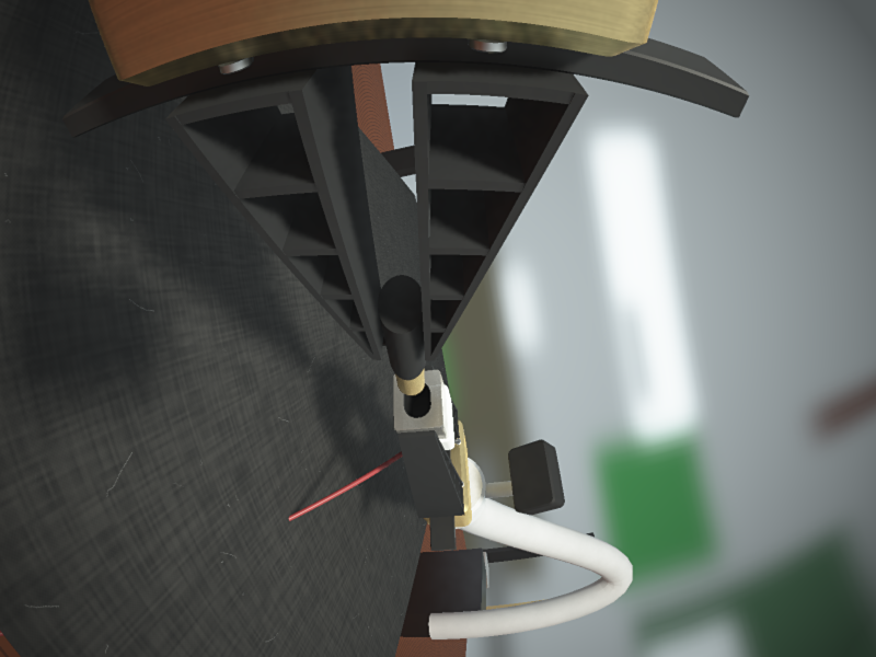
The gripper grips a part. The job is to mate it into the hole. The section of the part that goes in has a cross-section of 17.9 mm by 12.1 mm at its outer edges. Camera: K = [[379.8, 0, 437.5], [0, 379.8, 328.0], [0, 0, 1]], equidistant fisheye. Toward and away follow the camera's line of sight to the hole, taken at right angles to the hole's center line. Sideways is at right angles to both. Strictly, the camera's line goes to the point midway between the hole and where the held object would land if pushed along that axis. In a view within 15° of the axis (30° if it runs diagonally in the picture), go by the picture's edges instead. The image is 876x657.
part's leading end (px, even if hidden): (410, 377)
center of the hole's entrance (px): (417, 399)
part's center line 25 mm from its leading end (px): (407, 351)
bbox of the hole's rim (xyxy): [404, 381, 430, 417]
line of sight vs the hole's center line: 21.9°
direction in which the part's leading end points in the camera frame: [-0.01, 0.51, 0.86]
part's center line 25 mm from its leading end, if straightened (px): (399, 352)
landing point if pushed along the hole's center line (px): (418, 393)

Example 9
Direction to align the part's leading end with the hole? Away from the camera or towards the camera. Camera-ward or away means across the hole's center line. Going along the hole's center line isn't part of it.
towards

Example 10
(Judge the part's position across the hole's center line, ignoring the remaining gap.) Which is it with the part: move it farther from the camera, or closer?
Move it closer to the camera, 2.7 mm.

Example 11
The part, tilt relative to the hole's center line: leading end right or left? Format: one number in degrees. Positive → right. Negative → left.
-7.0

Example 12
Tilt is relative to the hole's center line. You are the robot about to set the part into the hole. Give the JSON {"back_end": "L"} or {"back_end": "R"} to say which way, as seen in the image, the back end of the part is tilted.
{"back_end": "R"}

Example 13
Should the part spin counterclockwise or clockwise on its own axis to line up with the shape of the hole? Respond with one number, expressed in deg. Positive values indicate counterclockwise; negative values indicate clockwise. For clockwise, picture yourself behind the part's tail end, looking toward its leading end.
-0.7

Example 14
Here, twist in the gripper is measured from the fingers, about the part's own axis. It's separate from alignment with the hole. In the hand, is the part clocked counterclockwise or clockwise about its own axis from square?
counterclockwise

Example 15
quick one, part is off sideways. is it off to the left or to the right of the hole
to the right

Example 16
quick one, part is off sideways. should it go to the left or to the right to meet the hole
to the left
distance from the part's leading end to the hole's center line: 3.3 mm
